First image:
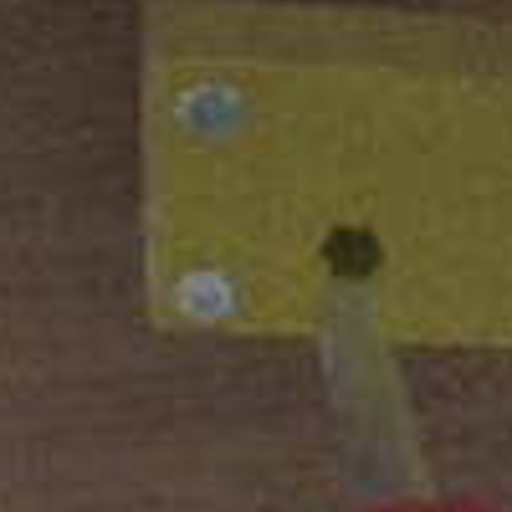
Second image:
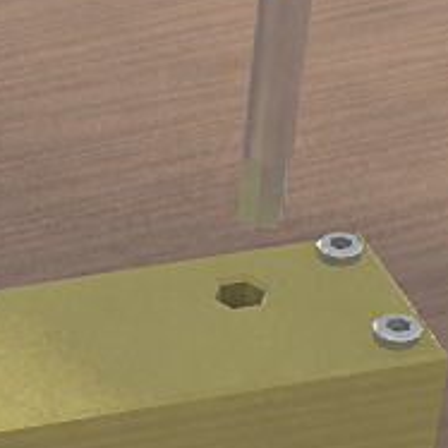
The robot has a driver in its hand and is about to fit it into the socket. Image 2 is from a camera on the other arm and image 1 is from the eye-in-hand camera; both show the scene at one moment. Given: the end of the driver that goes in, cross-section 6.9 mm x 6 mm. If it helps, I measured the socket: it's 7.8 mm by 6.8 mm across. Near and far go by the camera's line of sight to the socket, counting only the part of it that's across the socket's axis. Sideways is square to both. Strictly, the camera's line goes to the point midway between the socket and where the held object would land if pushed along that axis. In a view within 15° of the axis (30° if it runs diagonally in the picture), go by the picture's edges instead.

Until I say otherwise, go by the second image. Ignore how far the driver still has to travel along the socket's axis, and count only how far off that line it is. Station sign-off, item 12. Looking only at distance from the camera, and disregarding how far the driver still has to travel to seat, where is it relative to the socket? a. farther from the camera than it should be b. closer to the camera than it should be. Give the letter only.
a
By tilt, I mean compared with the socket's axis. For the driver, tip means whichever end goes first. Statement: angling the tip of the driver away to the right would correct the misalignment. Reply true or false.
true
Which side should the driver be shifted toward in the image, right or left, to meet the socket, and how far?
Left, 2.0 mm
